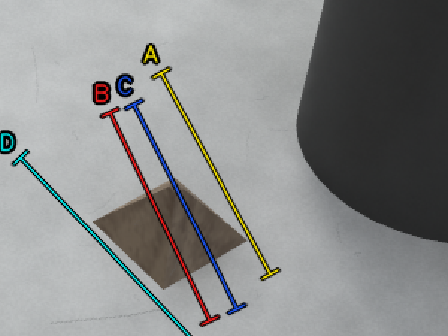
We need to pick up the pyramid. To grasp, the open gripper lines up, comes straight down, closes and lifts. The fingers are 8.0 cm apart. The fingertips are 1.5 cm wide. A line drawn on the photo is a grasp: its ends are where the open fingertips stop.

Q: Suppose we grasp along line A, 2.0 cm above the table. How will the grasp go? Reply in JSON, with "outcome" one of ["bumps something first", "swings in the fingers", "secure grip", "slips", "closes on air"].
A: {"outcome": "closes on air"}
